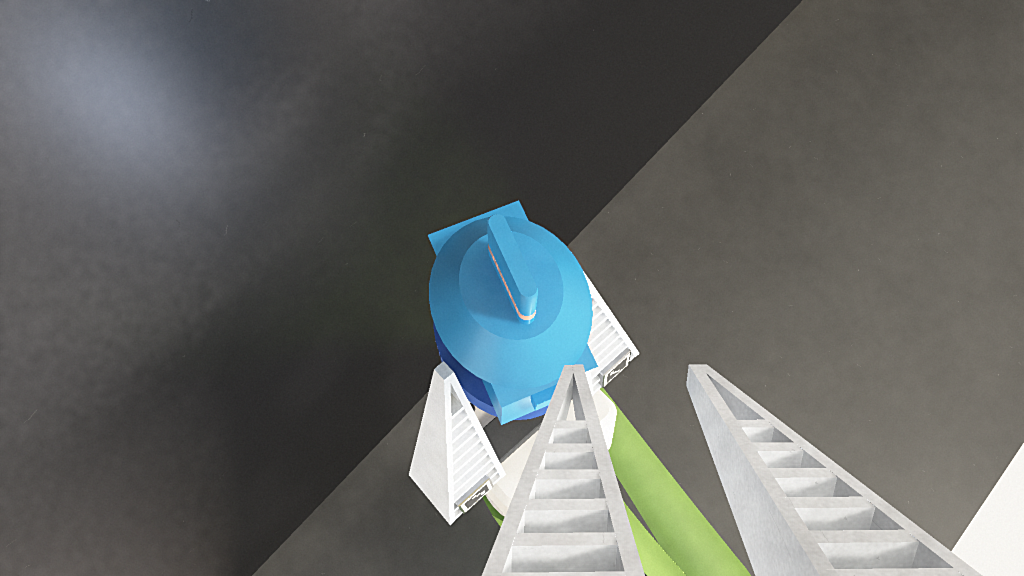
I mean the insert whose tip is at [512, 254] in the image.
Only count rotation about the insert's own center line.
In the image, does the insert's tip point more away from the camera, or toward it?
Toward

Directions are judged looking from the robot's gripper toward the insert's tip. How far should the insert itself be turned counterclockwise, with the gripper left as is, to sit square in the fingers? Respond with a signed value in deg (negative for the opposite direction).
-18

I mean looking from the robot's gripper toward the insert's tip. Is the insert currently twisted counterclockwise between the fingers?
Yes

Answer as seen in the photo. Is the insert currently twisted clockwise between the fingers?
Yes
